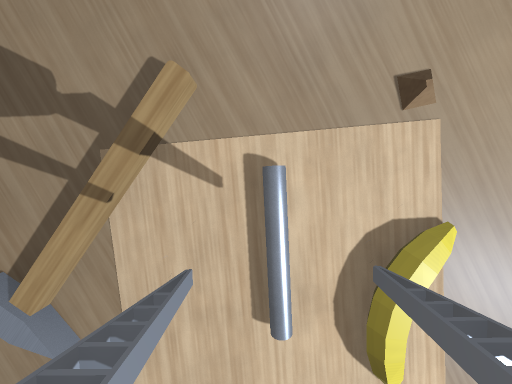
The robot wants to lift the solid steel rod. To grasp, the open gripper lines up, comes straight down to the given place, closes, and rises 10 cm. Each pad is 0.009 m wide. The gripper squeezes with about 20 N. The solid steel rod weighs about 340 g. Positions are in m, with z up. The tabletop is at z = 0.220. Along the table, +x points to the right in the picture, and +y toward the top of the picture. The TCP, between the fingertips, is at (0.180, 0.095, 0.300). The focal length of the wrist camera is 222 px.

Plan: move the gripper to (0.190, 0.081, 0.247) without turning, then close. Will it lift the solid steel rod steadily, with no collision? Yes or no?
No
